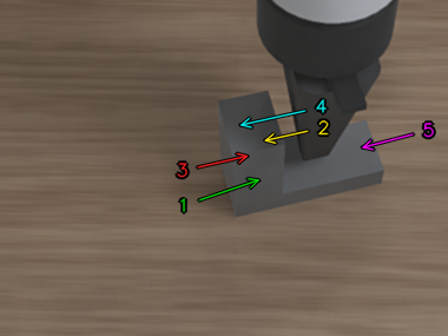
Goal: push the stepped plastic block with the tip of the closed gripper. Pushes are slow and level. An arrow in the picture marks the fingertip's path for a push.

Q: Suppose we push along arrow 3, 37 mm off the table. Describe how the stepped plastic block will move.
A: It slides along with almost no turn.
